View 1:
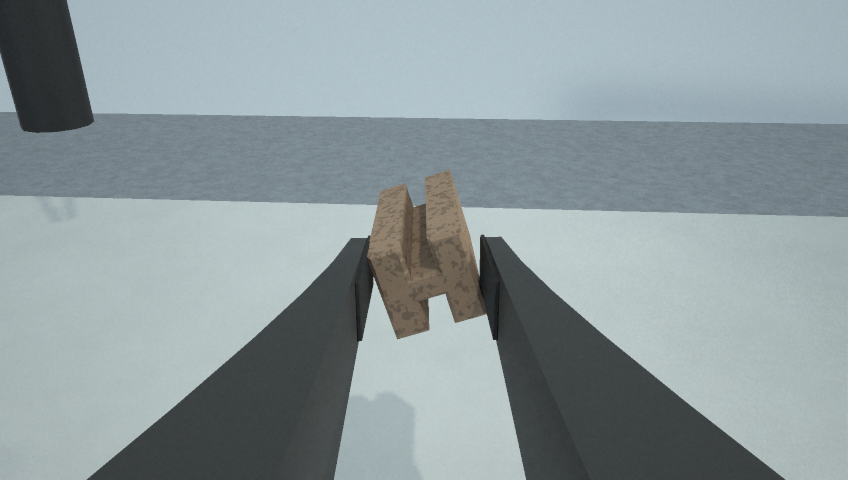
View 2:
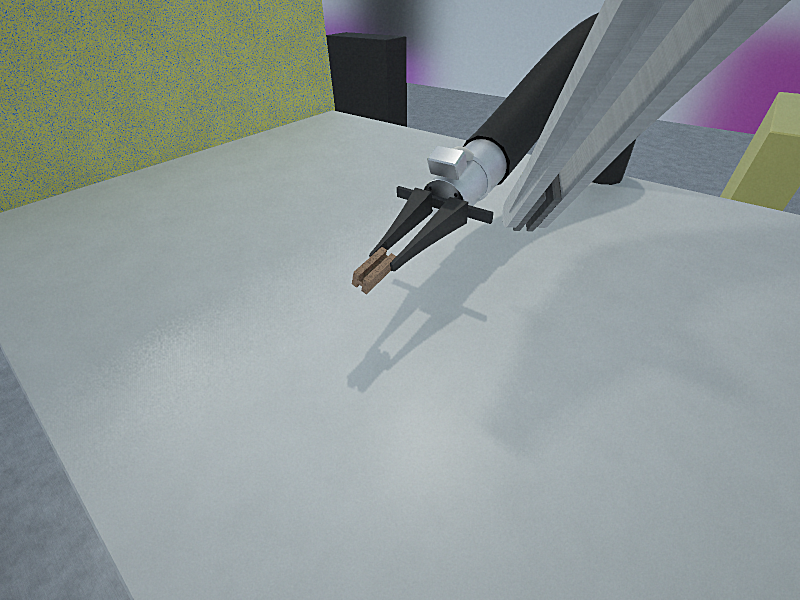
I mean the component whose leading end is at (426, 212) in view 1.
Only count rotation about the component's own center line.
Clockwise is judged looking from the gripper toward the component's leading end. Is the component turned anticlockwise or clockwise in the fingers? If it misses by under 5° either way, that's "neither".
Anticlockwise
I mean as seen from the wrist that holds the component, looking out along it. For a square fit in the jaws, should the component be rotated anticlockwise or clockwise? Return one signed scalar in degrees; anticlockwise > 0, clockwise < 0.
-17
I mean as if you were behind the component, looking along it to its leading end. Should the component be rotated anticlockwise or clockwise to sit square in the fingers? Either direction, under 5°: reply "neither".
Clockwise
